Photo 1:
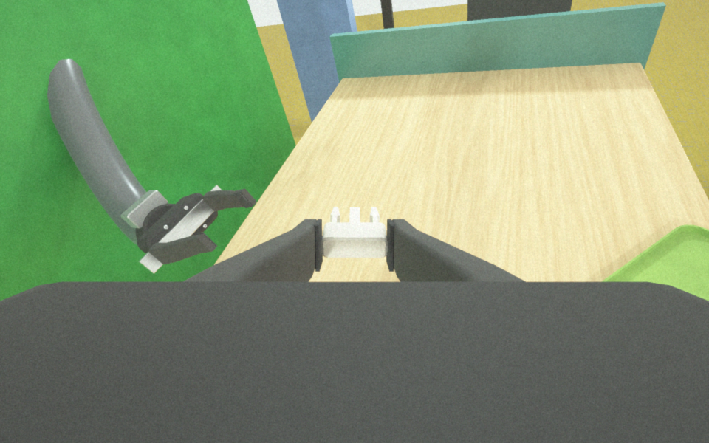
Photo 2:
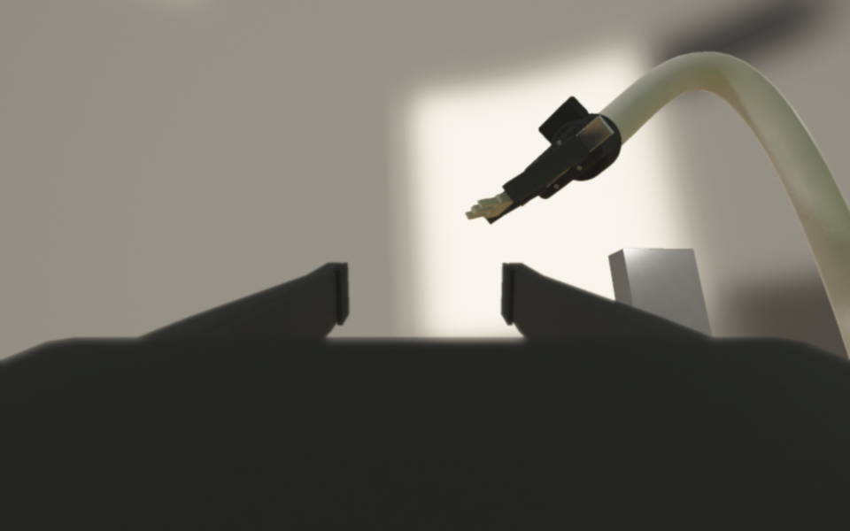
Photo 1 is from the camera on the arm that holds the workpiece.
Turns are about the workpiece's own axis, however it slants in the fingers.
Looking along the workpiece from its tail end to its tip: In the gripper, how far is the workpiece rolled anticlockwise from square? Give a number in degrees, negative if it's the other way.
0

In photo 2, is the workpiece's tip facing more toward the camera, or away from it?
toward
